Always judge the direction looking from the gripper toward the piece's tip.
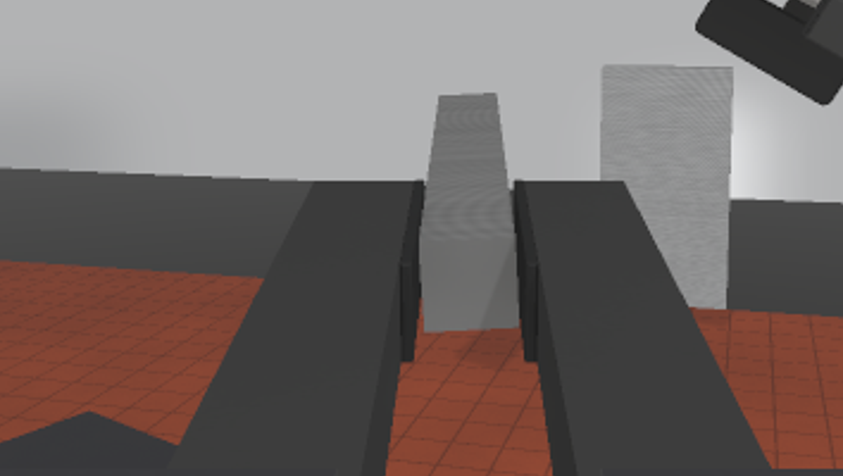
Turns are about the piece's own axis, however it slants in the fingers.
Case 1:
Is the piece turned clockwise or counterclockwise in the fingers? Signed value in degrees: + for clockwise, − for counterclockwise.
-3
